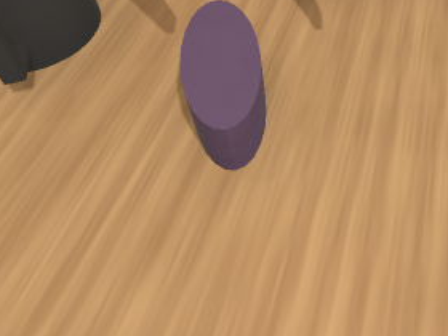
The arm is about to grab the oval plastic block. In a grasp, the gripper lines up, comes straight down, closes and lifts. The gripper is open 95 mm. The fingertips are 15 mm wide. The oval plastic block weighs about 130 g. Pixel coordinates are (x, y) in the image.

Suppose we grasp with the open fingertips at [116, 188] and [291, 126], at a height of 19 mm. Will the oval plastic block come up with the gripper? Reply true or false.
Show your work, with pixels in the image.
Way in: clear.
The fingers overlap it by 22 mm from their tips.
They only catch its edge, so the first finger pushes it aside.
Answer: false
